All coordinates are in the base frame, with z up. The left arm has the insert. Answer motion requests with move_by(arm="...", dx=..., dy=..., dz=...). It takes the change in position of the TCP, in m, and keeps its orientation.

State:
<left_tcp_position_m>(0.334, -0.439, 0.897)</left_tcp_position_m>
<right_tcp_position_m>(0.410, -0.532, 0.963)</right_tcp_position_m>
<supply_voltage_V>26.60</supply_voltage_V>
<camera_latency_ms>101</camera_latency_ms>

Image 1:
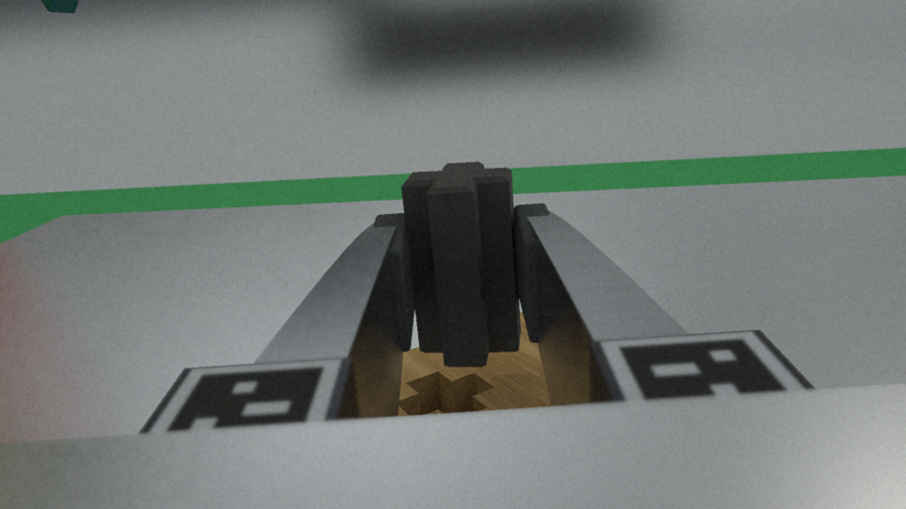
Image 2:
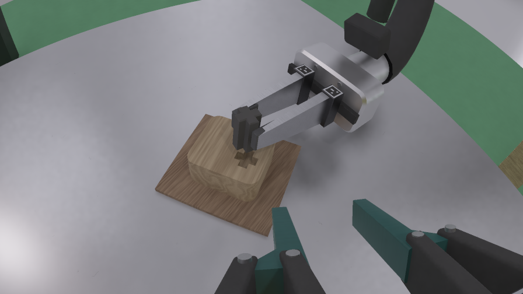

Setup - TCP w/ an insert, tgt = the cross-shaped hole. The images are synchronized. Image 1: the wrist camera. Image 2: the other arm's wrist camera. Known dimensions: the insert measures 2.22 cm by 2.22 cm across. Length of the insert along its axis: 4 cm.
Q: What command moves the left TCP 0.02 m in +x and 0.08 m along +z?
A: move_by(arm="left", dx=0.020, dy=0.000, dz=0.080)
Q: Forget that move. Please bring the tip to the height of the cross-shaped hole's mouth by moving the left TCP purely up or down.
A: move_by(arm="left", dx=0.000, dy=0.000, dz=-0.014)
